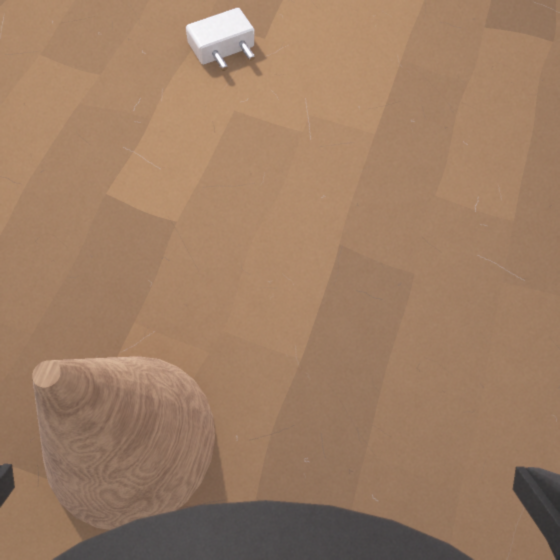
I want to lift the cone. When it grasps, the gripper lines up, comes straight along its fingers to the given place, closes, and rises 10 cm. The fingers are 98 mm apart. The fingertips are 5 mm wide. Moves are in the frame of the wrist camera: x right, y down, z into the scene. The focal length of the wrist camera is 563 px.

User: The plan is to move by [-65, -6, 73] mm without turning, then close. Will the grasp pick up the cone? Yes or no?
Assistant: Yes

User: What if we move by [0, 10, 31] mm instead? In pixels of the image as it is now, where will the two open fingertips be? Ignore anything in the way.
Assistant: [73, 473] and [462, 474]
